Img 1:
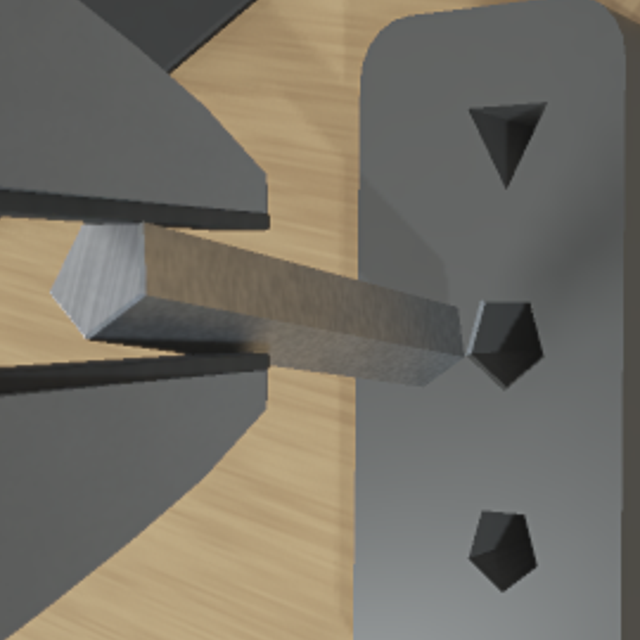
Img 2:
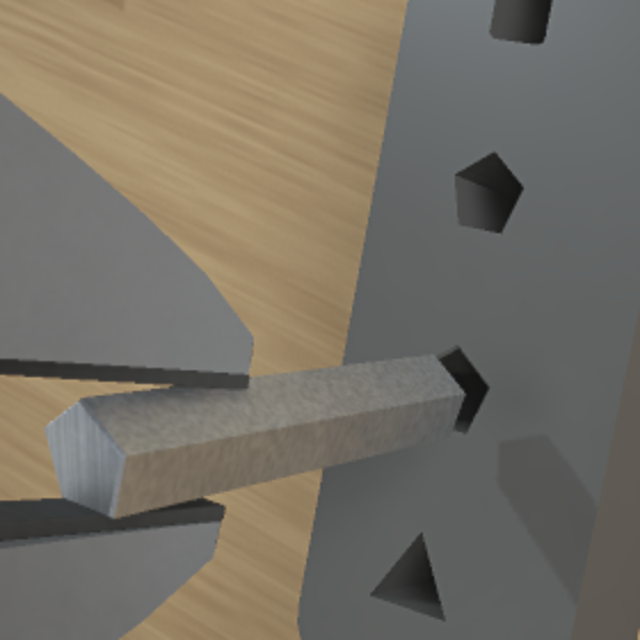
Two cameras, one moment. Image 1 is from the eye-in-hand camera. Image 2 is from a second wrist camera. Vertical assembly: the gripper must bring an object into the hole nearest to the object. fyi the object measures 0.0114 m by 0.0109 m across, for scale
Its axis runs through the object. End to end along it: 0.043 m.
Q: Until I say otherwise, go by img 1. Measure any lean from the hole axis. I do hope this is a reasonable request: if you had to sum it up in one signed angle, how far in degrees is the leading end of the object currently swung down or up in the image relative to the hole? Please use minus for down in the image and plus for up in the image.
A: -10°
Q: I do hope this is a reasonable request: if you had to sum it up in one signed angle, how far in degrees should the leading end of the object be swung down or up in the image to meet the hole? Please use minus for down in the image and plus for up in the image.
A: +10°
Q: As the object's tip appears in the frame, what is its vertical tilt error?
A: Tip tilted down
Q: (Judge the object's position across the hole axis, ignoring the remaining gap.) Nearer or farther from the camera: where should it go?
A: nearer
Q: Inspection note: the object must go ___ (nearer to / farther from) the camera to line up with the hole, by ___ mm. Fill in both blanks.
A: Nearer to, 4 mm
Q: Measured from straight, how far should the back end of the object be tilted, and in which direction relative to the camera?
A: 5°, away from the camera
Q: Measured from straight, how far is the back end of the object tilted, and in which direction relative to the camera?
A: 5°, toward the camera
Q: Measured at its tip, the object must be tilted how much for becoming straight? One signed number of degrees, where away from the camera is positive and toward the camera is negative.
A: -5°
